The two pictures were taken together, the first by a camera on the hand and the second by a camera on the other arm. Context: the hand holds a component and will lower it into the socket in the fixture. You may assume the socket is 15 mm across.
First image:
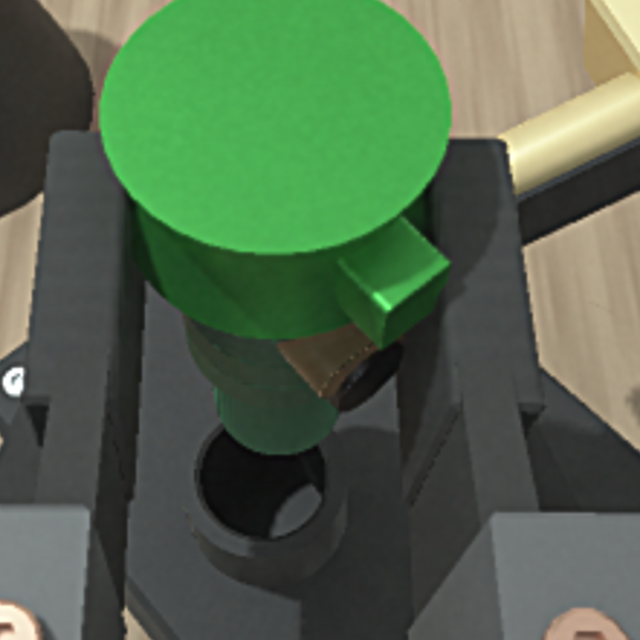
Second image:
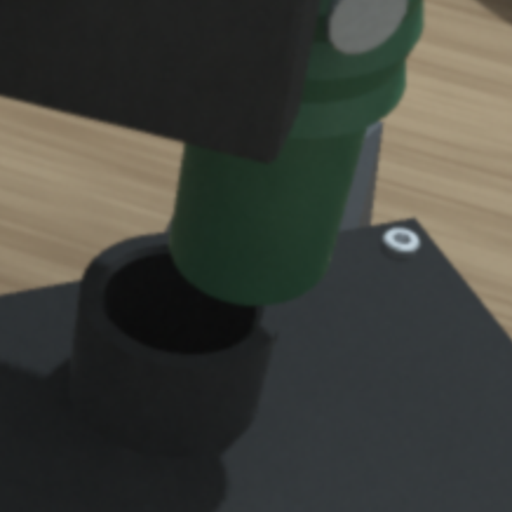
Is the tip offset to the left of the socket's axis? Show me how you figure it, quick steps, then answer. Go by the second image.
Tip at (248, 252), socket at (181, 297)
Gap along the axis ≈ 9.0 mm
Pushed straight in, it lands at (229, 329)
Its miss has a component of 54.5 px to the right
Scale that way ≈ 10.42 px/mm
Offset = 54.5 / 10.42 = 5.2 mm
Answer: no
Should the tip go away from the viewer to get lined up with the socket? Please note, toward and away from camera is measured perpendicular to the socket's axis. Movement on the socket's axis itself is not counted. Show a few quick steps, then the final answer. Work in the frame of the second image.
The second image: tip at (248, 252), socket at (181, 297)
The first image: tip at (278, 395), socket at (262, 472)
Let g be the gap along the axis, d the offset away from the second image's camera, and s the offset to the right in the second image
s ≈ 5.2 mm
In the second image it looks 4.9 mm out along the axis: 0.77 g + 0.63 d - 0.02 s = 4.9
In the first image it looks 3.2 mm across the axis (right is positive): -1.0 d - 0.02 s = 3.2
Solving: g = 9.2 mm, d = -3.3 mm
Answer: yes
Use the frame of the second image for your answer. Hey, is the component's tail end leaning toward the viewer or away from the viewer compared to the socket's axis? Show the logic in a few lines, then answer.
Tip at (248, 252)
10 mm back along its center line: (268, 159)
If it were straight, that would be at (271, 157)
The difference has a component of 2.5 px toward the viewer
At about 6.97 px/mm, that's 2.5 / 6.97 = 0.4 mm
Its tail end leans asin(0.4 / 10) = 2° that way, so its tip points away from the viewer
Answer: toward
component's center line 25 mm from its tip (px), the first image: (277, 291)
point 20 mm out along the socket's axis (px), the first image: (251, 404)
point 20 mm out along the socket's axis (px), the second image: (217, 115)
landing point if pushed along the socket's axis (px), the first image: (281, 426)
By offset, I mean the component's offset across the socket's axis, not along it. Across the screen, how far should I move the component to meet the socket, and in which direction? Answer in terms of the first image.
3.0 mm to the left
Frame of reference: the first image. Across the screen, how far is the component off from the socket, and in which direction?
3.0 mm to the right
